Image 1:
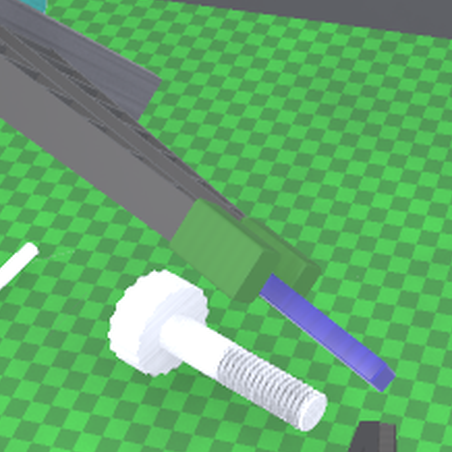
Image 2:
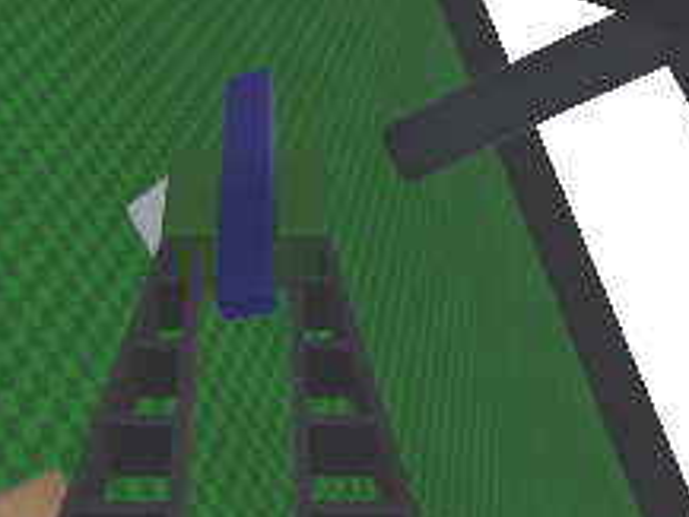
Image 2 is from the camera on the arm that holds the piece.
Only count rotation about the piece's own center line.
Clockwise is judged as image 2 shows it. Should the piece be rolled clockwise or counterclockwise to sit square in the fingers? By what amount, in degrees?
15° clockwise

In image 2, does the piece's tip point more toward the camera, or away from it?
Away

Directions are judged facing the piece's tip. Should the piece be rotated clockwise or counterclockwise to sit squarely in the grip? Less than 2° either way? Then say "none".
Counterclockwise
